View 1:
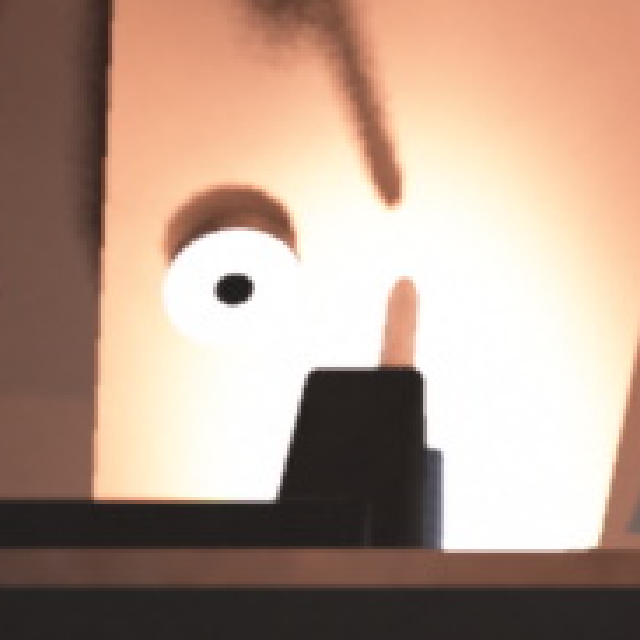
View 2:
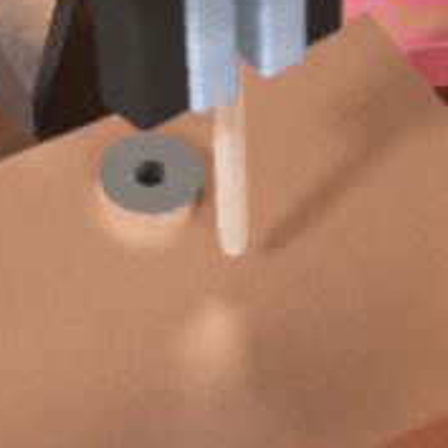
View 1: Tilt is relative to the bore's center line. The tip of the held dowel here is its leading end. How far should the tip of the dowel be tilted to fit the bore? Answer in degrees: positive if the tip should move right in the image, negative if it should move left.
-11°

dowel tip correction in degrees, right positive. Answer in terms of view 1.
-11

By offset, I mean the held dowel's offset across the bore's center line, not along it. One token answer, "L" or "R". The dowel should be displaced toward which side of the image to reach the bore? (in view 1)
L
